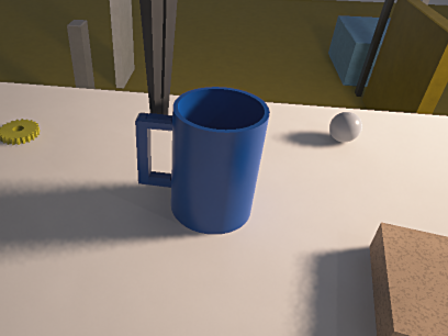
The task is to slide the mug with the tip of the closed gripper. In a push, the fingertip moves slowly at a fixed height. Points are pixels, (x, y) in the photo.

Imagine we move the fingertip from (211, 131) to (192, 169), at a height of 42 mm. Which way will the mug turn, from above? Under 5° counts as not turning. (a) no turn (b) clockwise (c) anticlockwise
c
